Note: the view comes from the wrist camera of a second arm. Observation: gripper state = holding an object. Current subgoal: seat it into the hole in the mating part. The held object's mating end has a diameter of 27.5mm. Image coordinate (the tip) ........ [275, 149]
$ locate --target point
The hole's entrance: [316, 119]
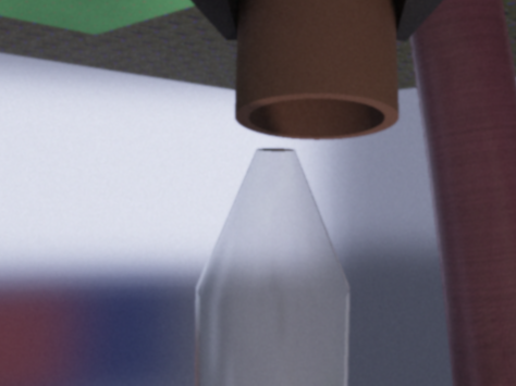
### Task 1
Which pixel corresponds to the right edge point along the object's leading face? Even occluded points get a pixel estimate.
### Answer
[295, 149]

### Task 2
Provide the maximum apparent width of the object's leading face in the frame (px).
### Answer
39 px

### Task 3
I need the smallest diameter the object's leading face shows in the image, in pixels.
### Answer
4 px

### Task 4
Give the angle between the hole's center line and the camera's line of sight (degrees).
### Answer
74°

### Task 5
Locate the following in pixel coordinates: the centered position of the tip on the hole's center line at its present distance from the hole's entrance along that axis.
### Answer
[316, 168]

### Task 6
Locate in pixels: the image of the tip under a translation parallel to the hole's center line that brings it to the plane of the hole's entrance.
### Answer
[276, 93]

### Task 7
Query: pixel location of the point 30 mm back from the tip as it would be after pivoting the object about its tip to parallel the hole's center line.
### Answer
[272, 325]

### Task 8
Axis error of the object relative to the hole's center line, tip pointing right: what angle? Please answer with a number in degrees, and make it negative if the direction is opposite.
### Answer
1

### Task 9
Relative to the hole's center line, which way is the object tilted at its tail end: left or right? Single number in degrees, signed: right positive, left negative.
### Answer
-1

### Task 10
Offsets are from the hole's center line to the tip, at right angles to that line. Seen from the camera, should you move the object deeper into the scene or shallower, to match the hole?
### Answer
Deeper

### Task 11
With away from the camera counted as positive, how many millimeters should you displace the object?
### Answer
16.3 mm

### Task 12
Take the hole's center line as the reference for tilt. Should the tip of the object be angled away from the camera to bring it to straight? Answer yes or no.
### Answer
yes

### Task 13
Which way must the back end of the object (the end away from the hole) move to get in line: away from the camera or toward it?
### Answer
Toward it

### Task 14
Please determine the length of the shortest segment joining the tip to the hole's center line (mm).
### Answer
18.1 mm
